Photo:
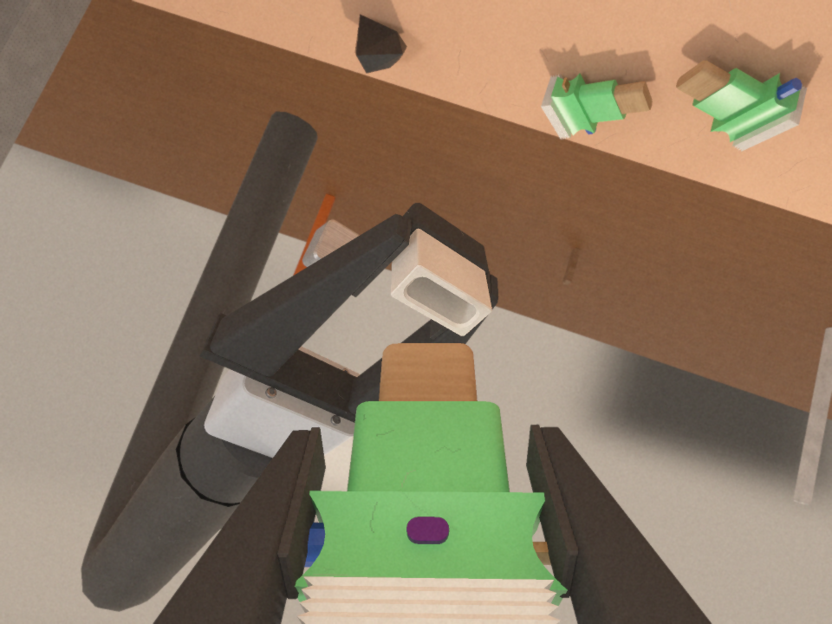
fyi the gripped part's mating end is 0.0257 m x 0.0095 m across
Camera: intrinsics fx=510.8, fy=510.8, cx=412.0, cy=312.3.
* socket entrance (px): (442, 303)

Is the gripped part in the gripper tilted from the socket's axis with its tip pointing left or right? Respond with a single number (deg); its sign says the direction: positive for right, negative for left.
+1.8

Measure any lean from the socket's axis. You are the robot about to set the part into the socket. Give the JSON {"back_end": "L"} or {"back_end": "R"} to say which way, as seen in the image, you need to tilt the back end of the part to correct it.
{"back_end": "R"}
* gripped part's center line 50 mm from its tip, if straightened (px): (434, 522)
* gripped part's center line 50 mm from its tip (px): (428, 528)
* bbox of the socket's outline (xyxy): [402, 275, 480, 328]
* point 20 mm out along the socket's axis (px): (445, 345)

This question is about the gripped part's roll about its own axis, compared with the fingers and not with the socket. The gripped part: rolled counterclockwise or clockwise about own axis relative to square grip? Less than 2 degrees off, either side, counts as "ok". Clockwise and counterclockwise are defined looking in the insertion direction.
ok
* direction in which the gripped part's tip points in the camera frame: [0.02, -0.70, 0.71]

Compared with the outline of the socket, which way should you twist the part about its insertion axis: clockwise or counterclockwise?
Twist it clockwise.

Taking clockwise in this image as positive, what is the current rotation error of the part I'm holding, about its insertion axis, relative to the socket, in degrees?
-38.6°

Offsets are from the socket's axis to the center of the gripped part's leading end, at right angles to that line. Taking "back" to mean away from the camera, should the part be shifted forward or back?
back

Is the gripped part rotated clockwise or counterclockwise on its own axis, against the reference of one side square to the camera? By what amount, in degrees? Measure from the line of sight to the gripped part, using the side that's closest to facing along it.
counterclockwise, 0.3 degrees
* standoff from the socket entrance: 2.78 cm

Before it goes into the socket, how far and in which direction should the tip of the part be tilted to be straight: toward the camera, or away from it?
3.1° away from the camera
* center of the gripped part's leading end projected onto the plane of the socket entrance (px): (425, 292)
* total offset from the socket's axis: 0.73 cm
